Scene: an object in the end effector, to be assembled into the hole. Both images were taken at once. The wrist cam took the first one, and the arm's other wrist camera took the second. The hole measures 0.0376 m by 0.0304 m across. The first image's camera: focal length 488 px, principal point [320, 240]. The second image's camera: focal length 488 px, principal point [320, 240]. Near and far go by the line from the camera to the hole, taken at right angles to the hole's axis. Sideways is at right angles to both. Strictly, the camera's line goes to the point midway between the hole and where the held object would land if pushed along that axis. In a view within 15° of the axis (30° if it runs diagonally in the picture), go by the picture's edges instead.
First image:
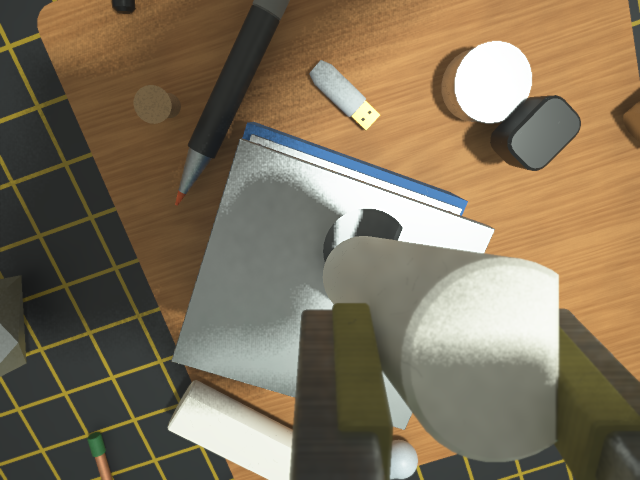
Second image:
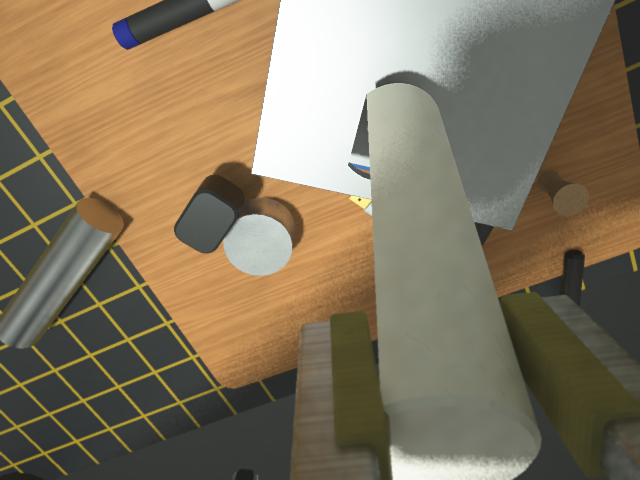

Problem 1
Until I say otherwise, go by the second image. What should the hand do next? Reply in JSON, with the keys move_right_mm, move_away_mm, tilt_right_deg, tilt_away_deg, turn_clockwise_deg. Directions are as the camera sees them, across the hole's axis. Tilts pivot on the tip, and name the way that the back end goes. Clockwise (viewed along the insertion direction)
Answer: {"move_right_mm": -5.2, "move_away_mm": 6.0, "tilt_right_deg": 8, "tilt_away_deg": -10, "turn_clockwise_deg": 20}
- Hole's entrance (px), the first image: [366, 250]
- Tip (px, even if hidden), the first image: [362, 275]
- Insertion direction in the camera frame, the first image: [-0.03, -0.25, 0.97]
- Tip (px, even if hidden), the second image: [394, 125]
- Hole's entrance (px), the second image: [384, 137]
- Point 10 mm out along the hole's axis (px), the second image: [387, 144]
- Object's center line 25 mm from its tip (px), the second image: [399, 159]
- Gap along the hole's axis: 12.5 mm
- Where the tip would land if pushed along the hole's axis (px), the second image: [391, 118]
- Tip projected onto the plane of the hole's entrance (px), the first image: [359, 266]
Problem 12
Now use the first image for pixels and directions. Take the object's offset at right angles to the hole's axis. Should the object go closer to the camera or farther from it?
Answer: Closer
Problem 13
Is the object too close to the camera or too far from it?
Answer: Too far
